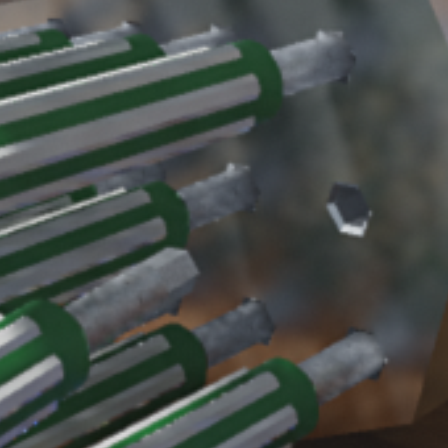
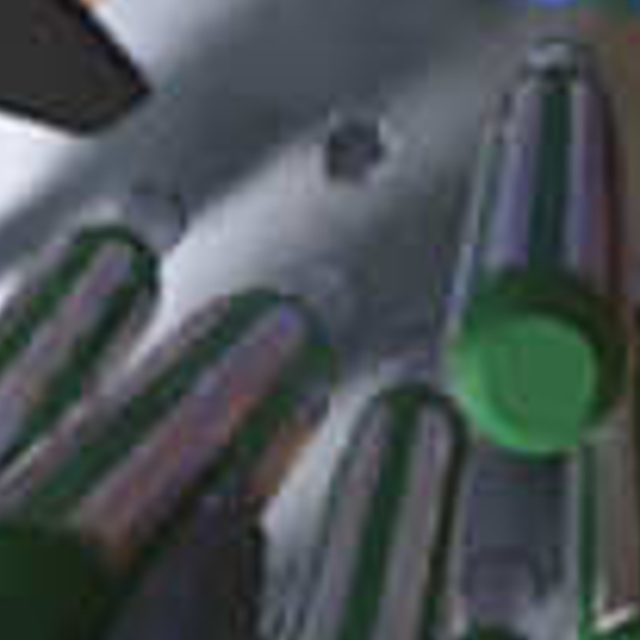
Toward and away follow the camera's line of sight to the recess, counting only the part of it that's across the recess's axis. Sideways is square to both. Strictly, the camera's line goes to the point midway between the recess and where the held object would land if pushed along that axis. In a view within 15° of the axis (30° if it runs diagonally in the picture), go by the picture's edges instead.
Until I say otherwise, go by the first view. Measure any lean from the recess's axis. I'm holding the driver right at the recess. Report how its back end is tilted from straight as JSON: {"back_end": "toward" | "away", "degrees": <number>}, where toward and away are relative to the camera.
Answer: {"back_end": "toward", "degrees": 8.6}
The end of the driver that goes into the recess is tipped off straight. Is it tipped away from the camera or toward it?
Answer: away
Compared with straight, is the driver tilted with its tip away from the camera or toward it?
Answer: It's tilted with its tip away from the camera.
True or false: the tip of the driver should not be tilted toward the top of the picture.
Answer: True
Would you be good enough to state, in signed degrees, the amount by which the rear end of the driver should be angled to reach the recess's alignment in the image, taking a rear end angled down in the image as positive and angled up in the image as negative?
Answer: -5.9°
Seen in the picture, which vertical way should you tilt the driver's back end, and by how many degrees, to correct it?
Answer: Up, 5.9°
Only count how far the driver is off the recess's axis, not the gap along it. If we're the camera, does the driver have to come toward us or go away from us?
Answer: toward us
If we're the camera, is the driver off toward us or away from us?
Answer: away from us
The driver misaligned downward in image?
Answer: No
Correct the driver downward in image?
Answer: Yes
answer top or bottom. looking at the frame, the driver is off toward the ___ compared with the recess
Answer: top
